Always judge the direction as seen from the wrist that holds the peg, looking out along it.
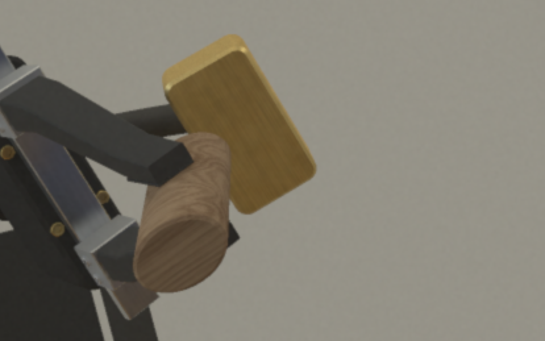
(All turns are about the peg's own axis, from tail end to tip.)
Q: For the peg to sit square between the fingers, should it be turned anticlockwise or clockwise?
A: anticlockwise
